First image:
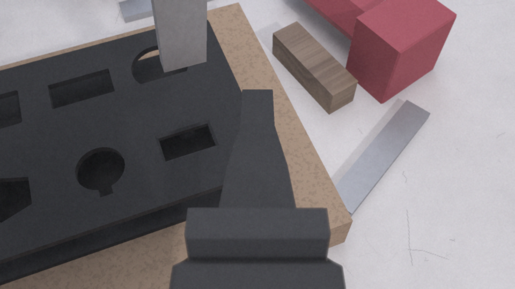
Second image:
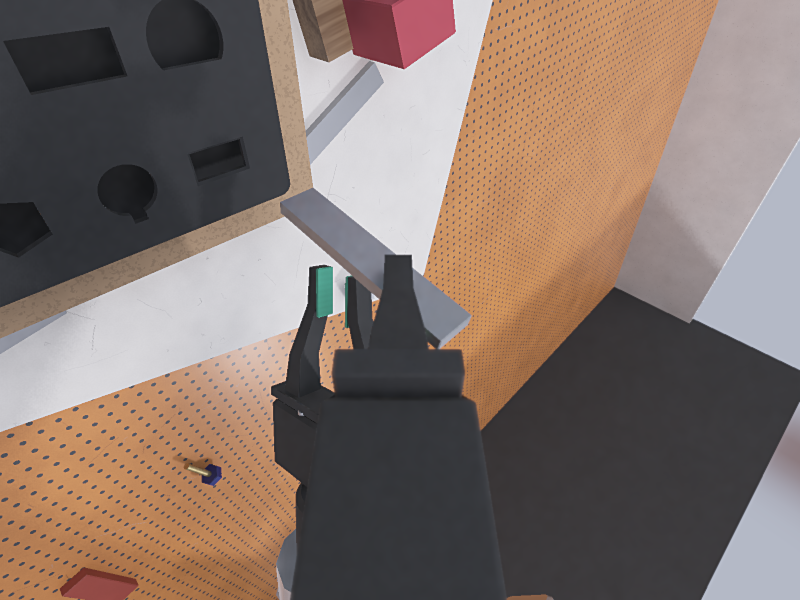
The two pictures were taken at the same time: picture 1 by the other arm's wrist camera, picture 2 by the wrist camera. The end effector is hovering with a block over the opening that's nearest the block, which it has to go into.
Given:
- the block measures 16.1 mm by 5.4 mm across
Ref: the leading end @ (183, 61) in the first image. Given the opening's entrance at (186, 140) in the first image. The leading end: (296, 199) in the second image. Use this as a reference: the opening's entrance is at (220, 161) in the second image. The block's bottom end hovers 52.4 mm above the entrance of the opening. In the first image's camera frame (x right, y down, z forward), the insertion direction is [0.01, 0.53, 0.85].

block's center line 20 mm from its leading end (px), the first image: (181, 30)
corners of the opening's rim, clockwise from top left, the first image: (157, 137), (207, 121), (215, 144), (165, 160)
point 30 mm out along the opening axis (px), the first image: (176, 101)
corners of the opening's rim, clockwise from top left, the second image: (190, 155), (240, 139), (247, 166), (199, 183)
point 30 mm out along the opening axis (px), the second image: (254, 183)
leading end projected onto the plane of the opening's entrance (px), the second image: (232, 158)
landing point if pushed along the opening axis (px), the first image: (199, 137)
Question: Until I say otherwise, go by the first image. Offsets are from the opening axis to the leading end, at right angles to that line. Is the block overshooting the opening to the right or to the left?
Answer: right
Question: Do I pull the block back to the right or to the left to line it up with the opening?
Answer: left
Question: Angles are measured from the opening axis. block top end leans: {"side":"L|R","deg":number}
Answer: {"side":"R","deg":3.7}
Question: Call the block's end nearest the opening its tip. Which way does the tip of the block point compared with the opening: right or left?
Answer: Left
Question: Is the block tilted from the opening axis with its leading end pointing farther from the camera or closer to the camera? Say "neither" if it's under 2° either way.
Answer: farther
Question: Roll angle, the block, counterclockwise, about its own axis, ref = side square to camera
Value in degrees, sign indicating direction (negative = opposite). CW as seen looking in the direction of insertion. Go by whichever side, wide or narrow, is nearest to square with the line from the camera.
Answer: +13.7
